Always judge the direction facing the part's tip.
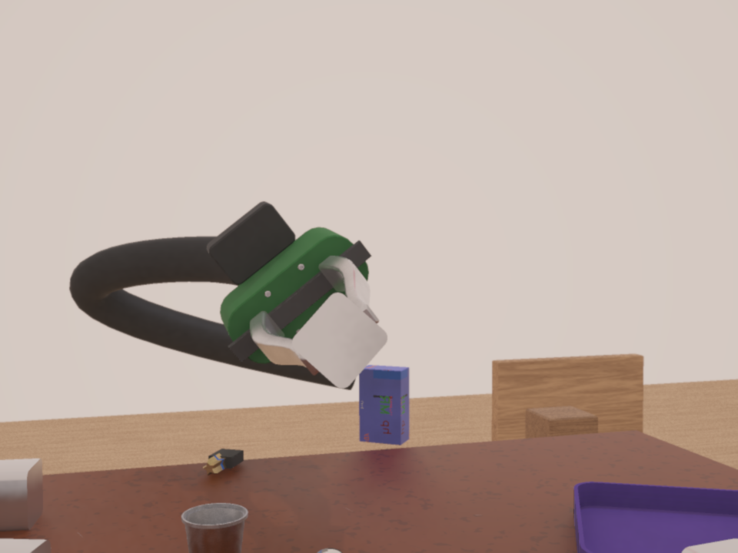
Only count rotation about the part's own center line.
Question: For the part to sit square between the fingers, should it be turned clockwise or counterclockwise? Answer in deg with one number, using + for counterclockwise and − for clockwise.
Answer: -9
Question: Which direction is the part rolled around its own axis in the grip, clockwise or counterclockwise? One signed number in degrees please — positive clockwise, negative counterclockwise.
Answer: -9
